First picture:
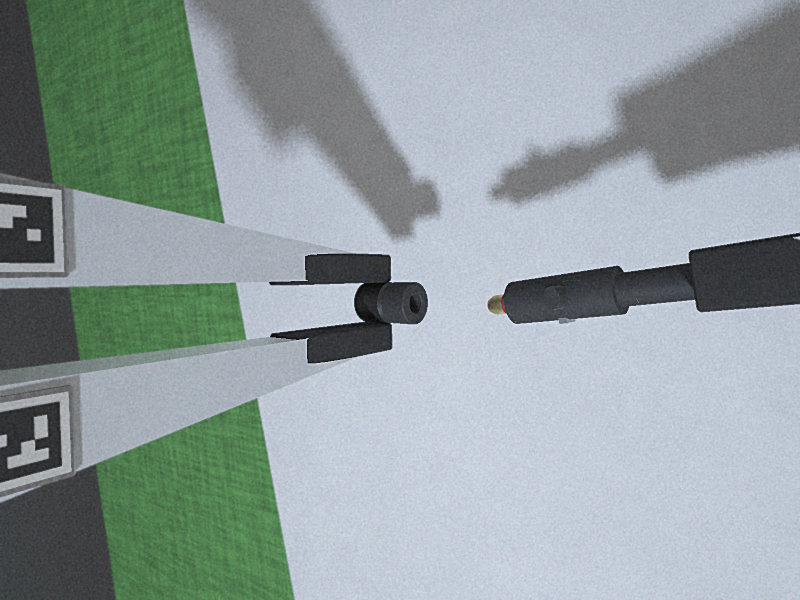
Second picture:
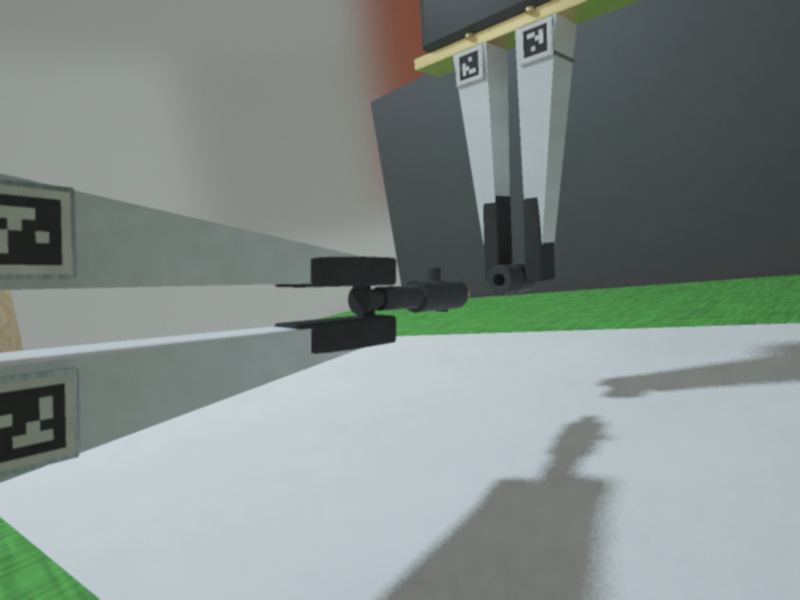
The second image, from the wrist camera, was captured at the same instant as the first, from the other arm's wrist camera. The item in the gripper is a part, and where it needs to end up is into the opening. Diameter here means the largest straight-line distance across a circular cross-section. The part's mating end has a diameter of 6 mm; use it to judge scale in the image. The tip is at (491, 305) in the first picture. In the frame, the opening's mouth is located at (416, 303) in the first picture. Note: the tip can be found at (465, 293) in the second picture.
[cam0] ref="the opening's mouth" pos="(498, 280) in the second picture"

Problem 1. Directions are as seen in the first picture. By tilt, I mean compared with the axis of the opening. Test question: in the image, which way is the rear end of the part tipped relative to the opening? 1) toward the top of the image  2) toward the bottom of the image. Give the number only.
1
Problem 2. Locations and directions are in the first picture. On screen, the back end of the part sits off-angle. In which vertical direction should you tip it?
Down
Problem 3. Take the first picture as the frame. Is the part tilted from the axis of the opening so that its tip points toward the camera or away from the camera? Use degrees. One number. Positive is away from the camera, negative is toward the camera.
+3
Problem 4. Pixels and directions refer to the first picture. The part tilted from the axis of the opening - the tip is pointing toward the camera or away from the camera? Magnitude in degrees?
3° away
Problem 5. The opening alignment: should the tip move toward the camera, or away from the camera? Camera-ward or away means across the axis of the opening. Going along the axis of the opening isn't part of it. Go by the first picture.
toward
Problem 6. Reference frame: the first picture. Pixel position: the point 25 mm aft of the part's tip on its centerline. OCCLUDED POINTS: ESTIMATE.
(569, 296)
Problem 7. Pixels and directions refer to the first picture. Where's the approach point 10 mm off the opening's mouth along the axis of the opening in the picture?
(440, 304)
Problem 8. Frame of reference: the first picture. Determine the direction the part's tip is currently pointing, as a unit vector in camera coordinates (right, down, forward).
[-0.73, 0.13, 0.67]
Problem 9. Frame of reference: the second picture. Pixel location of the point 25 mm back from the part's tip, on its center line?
(434, 295)
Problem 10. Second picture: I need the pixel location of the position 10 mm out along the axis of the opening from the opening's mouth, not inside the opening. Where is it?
(486, 281)
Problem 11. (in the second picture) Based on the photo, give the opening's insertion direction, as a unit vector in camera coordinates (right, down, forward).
[0.72, -0.07, 0.69]
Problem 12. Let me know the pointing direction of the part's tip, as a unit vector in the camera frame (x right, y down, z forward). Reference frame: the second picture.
[0.62, -0.02, 0.78]
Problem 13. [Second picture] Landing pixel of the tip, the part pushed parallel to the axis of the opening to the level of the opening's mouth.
(498, 289)
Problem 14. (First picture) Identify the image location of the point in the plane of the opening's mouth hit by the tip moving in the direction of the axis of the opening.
(424, 303)
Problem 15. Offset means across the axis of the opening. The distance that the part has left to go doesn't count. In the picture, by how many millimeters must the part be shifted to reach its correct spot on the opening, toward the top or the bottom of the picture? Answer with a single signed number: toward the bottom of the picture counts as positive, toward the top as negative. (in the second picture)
-5 mm
